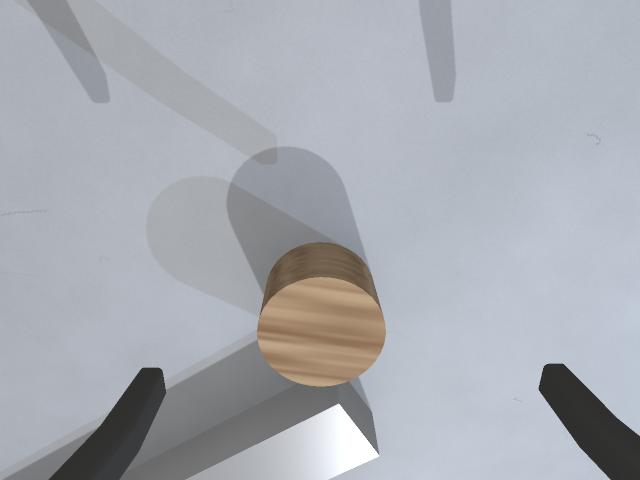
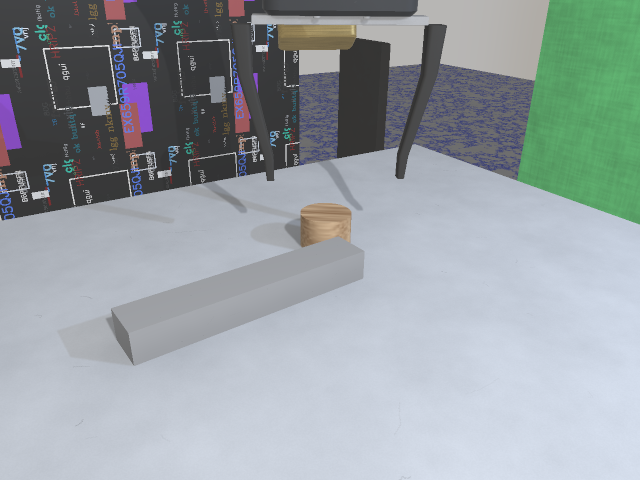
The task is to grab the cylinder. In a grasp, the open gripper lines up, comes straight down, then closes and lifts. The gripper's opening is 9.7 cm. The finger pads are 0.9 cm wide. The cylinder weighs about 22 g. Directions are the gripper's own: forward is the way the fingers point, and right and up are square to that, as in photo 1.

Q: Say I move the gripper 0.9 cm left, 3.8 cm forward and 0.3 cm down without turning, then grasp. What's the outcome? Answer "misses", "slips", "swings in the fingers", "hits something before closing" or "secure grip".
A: secure grip
